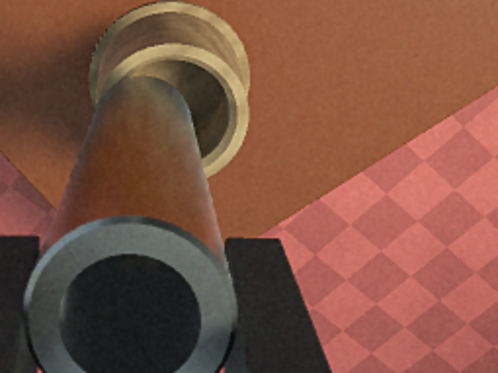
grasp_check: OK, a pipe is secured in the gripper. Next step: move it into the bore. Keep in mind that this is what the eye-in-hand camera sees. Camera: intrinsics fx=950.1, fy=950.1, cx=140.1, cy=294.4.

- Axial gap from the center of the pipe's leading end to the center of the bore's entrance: 8.6 mm
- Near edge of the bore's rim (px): [170, 62]
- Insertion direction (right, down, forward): [0.00, -0.57, 0.82]
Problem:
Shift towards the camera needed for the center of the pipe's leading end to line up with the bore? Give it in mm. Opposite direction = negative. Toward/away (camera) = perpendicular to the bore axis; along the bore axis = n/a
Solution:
-2.8
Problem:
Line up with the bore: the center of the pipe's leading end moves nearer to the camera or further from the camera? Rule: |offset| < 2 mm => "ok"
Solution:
Further
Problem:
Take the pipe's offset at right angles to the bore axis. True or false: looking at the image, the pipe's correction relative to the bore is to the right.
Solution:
True
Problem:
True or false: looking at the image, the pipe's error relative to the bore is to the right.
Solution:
False
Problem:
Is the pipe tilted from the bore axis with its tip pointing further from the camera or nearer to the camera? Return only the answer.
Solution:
Further
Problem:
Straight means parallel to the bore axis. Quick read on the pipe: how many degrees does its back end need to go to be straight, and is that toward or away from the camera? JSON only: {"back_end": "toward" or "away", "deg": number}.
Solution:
{"back_end": "away", "deg": 16}
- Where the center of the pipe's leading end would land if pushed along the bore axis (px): [142, 106]
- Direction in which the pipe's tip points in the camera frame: [0.01, -0.33, 0.94]
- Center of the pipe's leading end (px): [142, 125]
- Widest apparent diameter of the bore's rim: 117 px
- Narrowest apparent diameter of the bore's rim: 107 px
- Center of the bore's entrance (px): [171, 118]
